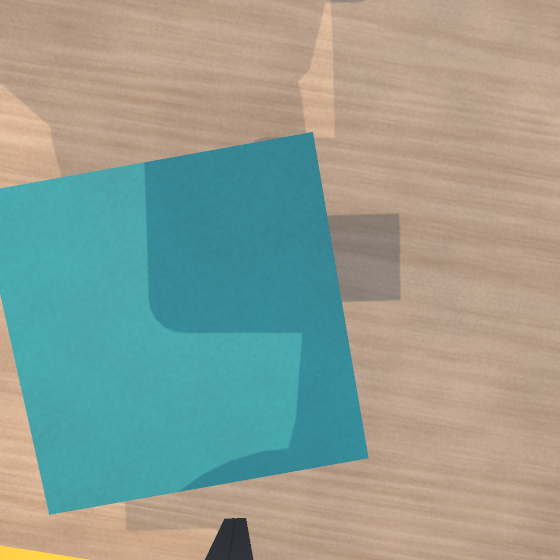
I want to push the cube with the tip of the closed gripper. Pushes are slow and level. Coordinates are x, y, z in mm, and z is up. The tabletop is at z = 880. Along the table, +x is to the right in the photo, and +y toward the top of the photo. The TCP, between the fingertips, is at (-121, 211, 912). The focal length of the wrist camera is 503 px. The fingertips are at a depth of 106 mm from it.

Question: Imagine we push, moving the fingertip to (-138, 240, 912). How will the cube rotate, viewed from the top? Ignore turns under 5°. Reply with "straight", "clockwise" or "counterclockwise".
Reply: clockwise
